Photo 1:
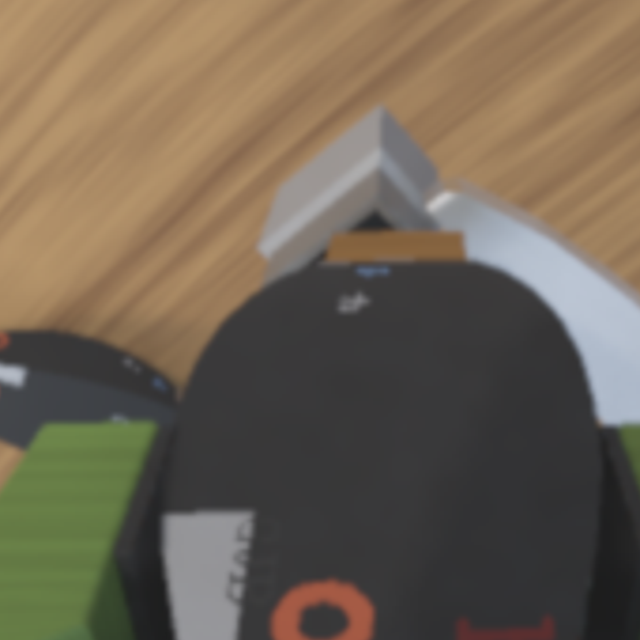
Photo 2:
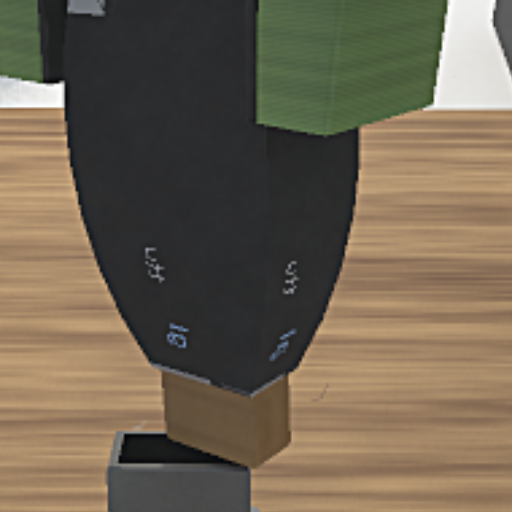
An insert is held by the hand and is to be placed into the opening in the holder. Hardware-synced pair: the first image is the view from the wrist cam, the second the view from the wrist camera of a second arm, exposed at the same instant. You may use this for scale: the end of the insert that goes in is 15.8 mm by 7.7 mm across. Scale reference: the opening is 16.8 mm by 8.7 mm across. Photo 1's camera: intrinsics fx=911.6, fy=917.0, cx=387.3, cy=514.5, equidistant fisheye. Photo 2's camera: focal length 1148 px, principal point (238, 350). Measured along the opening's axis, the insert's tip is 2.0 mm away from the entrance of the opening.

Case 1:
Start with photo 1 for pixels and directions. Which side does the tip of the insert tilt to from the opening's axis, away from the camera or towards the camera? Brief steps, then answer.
If it were straight, the insert would be seen about 22° from end-on
It's seen about 24° from end-on
Its back end leans 24 - 22 = 2° away from the camera, so its tip points towards the camera
Answer: towards
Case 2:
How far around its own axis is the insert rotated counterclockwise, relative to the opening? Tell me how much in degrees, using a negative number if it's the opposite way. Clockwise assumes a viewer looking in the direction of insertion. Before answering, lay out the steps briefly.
Across its tip, its midline runs from (337, 261) to (460, 258)
Matched to the opening, that would run from (352, 294) to (447, 223)
So it's rolled about 37° clockwise
Answer: -37
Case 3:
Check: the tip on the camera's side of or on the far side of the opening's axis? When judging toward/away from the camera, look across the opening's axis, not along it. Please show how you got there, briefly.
Photo 1: tip at (398, 259), opening at (347, 273)
Photo 2: tip at (227, 442), opening at (180, 448)
Let g be the gap along the axis, d the offset away from photo 1's camera, and s the offset to the right in photo 1
s ≈ 6.2 mm
In photo 1 it looks -2.4 mm out along the axis: 0.39 g + 0.92 d - 0.06 s = -2.4
In photo 2 it looks 0.7 mm out along the axis: 0.88 g - 0.33 d - 0.34 s = 0.7
Solving: g = 2.0 mm, d = -3.1 mm
Answer: camera's side
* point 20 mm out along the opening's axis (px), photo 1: (340, 346)
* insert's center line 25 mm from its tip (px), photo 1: (394, 362)
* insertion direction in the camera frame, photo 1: [0.00, -0.61, 0.79]
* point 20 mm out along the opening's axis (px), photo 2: (178, 315)
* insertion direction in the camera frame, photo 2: [0.00, 0.92, 0.40]
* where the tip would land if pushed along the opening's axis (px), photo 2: (227, 455)
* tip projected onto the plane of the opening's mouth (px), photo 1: (398, 253)
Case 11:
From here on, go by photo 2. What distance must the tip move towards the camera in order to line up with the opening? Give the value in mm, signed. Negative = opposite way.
-2.2
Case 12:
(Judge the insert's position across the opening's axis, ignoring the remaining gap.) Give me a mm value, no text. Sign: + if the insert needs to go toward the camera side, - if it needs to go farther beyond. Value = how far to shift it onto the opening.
-2.2
